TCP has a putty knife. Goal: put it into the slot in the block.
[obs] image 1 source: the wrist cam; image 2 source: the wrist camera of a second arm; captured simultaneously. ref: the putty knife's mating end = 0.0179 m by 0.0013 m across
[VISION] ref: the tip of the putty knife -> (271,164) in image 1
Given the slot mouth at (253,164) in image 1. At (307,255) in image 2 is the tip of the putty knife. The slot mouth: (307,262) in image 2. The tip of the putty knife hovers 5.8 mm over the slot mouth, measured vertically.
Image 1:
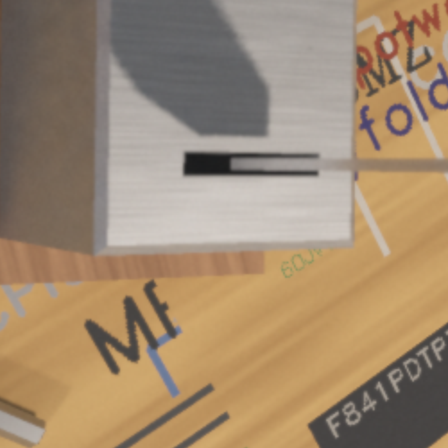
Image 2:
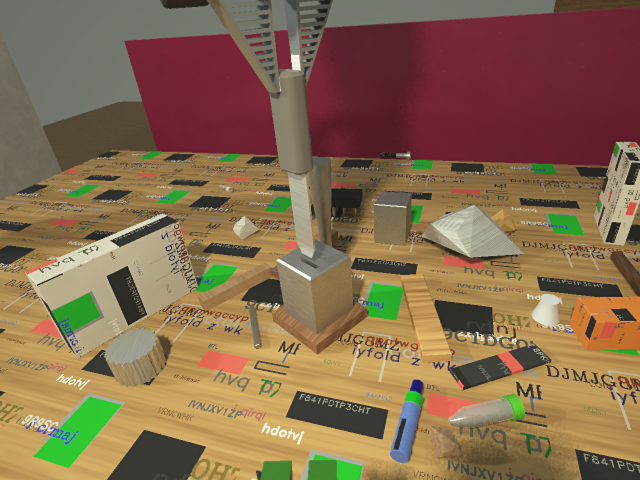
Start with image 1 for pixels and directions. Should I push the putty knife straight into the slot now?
Yes. It's lined up and straight, so push it straight in.
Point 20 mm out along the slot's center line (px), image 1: (318,164)
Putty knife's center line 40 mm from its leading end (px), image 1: (423,165)
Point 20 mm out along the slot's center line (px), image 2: (304,237)
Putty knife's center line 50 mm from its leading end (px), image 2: (299,189)
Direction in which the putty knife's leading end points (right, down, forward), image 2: [0.07, 0.85, 0.52]
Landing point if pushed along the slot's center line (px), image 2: (307,262)
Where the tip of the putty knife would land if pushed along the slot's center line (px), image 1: (253,164)
